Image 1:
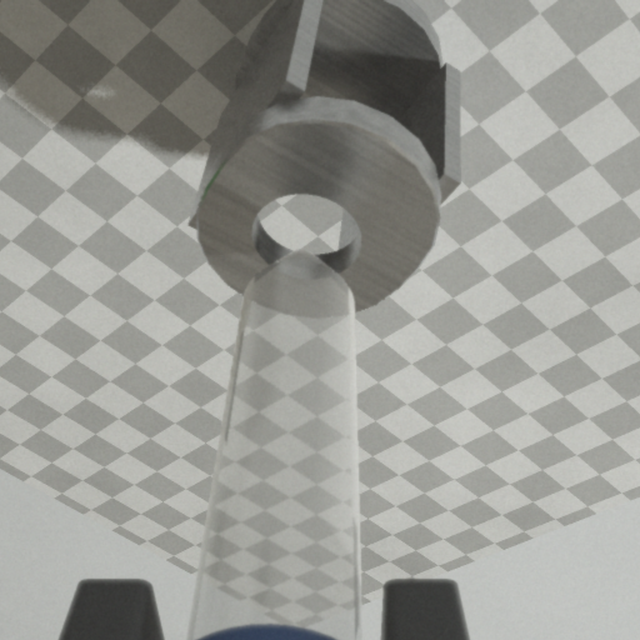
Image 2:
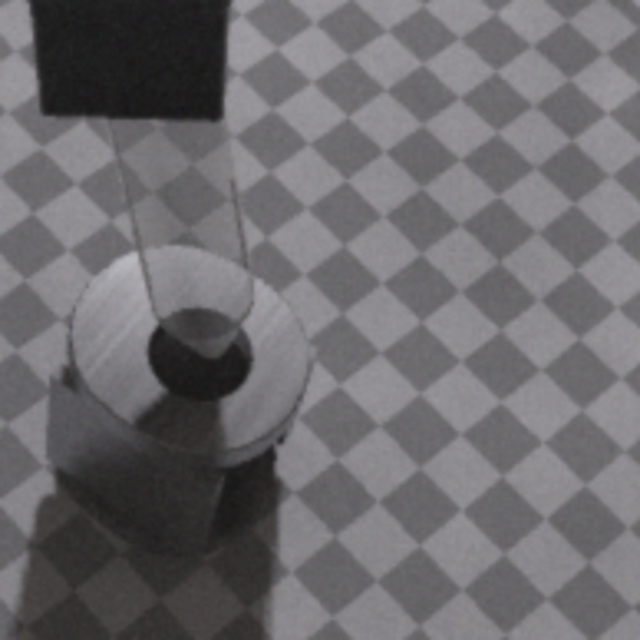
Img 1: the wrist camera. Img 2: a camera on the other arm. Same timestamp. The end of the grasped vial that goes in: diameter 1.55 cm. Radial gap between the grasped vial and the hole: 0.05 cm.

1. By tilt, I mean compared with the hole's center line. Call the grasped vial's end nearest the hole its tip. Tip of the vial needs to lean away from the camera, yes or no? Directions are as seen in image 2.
Yes

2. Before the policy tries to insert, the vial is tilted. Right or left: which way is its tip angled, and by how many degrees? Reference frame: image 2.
Right, 14 degrees

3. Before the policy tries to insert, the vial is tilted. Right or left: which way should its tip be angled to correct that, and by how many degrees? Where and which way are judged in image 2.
Left, 14 degrees

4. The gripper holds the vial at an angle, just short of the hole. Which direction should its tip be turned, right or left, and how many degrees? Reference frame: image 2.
Left, 14 degrees

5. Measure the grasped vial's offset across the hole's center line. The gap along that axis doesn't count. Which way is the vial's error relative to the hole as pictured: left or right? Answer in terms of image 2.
Right

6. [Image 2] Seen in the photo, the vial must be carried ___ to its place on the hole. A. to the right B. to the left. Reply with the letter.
B
